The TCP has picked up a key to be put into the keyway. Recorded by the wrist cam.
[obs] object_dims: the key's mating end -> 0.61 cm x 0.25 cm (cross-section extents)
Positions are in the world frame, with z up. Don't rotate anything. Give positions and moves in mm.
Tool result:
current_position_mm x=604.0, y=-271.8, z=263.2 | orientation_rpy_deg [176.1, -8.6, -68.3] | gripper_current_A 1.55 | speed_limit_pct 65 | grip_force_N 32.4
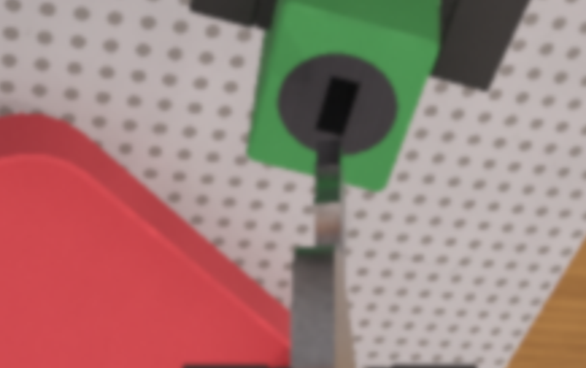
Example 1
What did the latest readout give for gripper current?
1.55 A

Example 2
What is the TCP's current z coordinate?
263.2
